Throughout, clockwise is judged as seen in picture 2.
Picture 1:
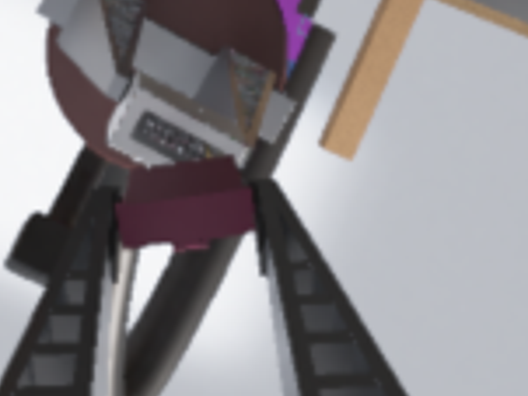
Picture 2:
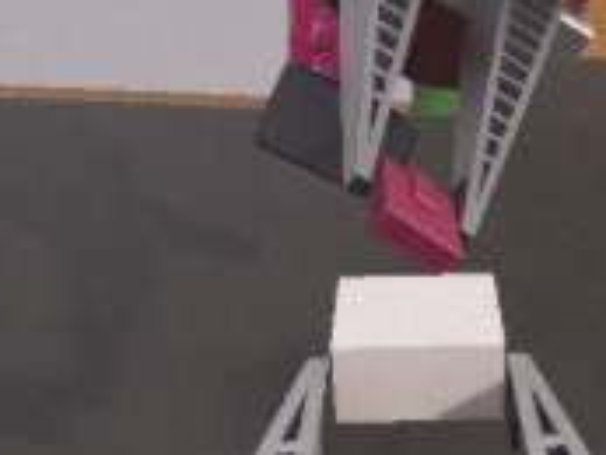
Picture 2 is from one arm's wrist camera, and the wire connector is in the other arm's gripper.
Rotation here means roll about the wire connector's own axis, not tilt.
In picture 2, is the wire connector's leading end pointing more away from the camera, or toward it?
toward
